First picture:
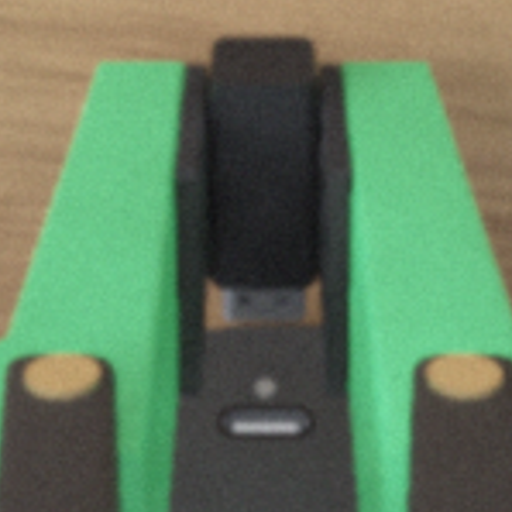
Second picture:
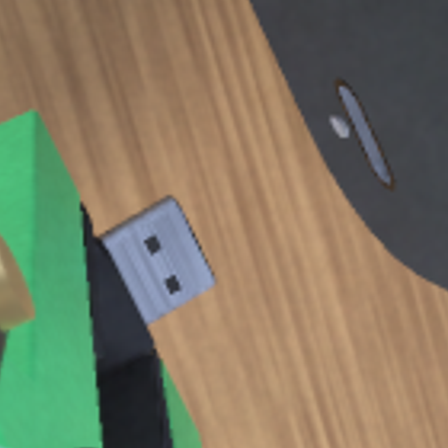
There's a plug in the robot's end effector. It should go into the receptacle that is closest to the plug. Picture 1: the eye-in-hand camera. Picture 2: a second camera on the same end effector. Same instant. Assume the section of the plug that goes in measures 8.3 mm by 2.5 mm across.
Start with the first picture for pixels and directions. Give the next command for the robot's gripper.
It's lined up and straight, so push it straight in.
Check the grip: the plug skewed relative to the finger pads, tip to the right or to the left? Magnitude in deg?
0.0°
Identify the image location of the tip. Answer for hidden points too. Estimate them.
[263, 314]
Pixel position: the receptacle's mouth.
[265, 421]
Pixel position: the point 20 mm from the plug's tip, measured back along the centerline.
[263, 162]
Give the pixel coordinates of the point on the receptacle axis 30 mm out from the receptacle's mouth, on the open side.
[265, 208]
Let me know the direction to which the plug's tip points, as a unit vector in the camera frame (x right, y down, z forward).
[0.00, 0.78, 0.62]
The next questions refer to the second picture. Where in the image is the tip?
[193, 239]
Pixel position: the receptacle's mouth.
[365, 135]
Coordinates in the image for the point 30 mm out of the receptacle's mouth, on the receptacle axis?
[36, 328]
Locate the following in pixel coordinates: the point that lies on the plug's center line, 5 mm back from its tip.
[138, 271]
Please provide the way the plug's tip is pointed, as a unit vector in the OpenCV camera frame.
[0.86, -0.49, 0.15]
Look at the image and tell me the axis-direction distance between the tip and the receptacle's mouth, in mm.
16.0
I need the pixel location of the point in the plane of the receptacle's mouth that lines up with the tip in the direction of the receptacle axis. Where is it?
[367, 137]
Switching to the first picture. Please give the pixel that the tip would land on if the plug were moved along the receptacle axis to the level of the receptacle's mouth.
[263, 422]
